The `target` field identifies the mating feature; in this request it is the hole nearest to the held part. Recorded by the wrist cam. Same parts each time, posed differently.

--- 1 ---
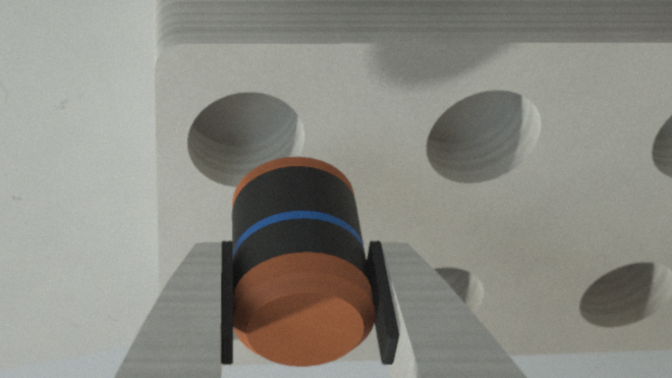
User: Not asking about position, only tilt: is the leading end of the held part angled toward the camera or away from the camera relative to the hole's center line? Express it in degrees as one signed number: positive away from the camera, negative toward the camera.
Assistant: -1
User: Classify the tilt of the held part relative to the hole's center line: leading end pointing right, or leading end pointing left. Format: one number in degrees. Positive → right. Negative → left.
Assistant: 5
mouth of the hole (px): (245, 141)
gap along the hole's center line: 16 mm

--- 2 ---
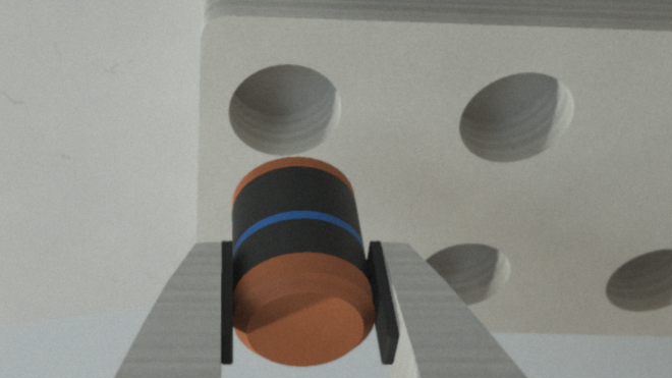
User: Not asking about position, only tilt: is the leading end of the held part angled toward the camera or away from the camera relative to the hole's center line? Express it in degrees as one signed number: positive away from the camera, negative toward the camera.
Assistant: 0
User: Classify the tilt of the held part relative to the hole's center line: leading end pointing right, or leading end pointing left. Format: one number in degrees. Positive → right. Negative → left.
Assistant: 0
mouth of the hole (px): (284, 112)
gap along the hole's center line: 25 mm
